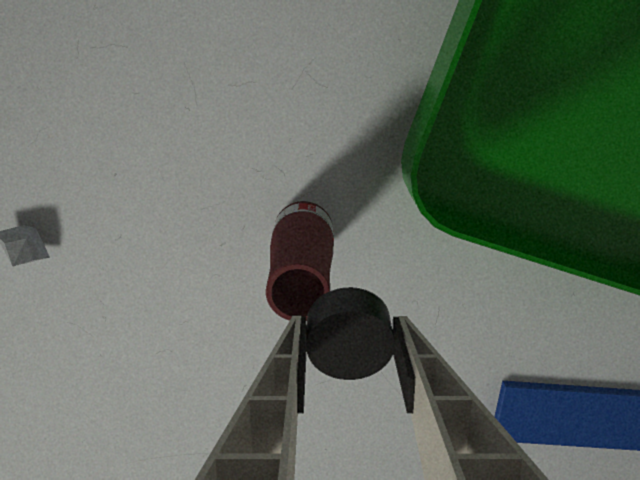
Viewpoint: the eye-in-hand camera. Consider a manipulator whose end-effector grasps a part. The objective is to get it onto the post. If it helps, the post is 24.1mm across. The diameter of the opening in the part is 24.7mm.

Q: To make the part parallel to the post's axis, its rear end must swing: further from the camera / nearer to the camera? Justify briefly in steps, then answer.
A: If it were straight, the part would be seen about 29° from end-on
It's seen about 38° from end-on
Its rear end leans 38 - 29 = 9° further from the camera, so its leading end points nearer to the camera
Answer: Nearer
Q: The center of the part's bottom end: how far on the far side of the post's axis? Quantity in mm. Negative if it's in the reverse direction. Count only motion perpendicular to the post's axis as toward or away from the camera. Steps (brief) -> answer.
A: Leading end at (348, 321), post at (298, 293)
Gap along the axis ≈ 11.7 mm
Pushed straight on, it lands at (347, 305)
Its miss has a component of 12.6 px further from the camera
Scale that way ≈ 2.44 px/mm
Offset = 12.6 / 2.44 = 5.2 mm
Answer: 5.2
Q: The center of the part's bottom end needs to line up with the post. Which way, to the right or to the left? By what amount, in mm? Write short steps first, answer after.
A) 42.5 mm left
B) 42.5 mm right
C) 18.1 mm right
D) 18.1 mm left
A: Leading end at (348, 321), post at (298, 293)
Gap along the axis ≈ 11.7 mm
Pushed straight on, it lands at (347, 305)
Its miss has a component of 48.9 px to the right
Scale that way ≈ 2.7 px/mm
Offset = 48.9 / 2.7 = 18.1 mm
Answer: D
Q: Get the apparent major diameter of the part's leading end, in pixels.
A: 83 px
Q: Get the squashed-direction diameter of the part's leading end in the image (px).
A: 66 px
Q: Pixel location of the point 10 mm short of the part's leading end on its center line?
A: (349, 339)
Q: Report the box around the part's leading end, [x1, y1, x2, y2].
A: [307, 286, 390, 352]
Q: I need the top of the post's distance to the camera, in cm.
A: 20.7 cm
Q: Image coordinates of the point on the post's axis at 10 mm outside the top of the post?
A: (296, 305)
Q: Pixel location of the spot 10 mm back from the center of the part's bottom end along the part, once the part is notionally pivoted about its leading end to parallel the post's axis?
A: (349, 335)
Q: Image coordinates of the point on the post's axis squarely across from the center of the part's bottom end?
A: (296, 308)
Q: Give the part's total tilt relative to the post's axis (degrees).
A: 10°
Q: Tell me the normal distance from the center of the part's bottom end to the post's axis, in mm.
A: 18.8 mm
